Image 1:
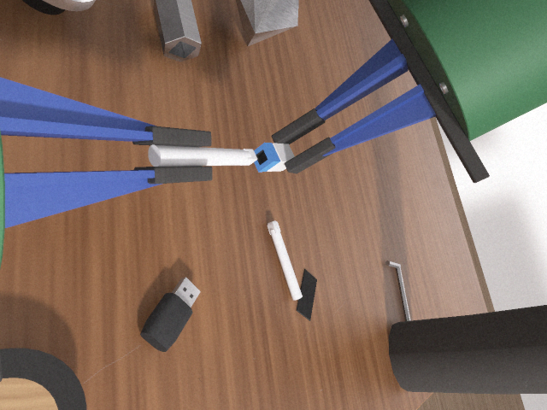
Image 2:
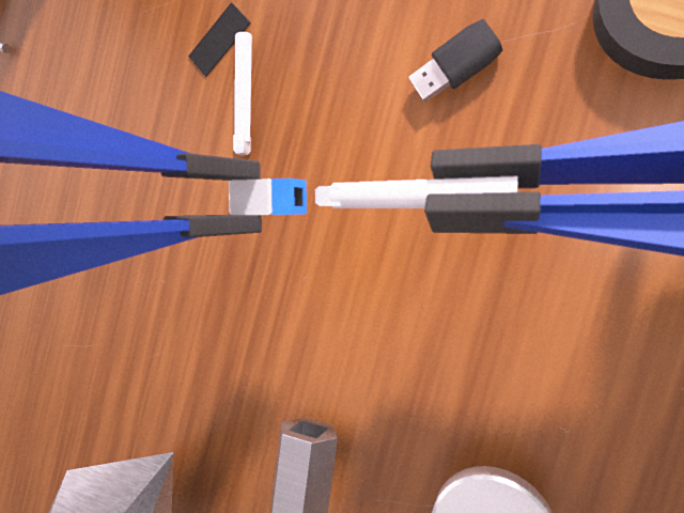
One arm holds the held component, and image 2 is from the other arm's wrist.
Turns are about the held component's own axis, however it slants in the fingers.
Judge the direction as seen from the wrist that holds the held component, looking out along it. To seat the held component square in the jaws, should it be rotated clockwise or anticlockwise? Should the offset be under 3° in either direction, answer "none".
Clockwise

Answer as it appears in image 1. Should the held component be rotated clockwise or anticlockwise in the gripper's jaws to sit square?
Clockwise
